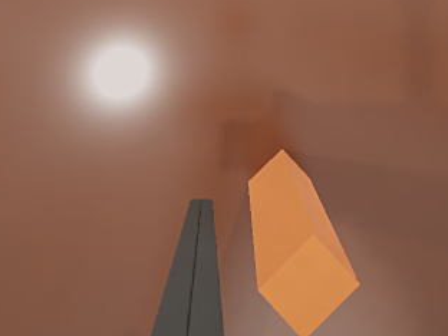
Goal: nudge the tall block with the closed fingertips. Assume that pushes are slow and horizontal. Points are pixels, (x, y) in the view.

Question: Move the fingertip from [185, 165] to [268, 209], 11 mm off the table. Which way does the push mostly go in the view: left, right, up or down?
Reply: right

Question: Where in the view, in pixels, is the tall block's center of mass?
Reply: [290, 220]

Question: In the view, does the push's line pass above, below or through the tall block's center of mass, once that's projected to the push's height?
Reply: Below it

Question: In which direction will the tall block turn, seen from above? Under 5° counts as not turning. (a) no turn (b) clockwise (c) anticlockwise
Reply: c
